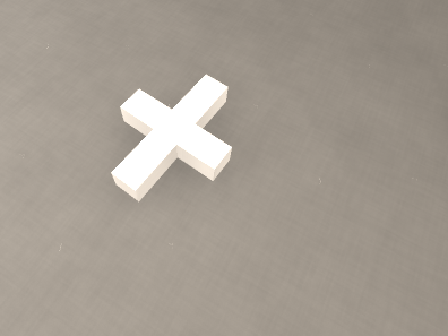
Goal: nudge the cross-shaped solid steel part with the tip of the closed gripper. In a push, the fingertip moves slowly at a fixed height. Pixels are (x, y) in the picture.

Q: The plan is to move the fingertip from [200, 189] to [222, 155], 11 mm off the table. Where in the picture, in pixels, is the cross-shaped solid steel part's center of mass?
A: [174, 133]

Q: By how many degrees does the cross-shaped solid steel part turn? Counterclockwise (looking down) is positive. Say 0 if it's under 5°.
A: 23
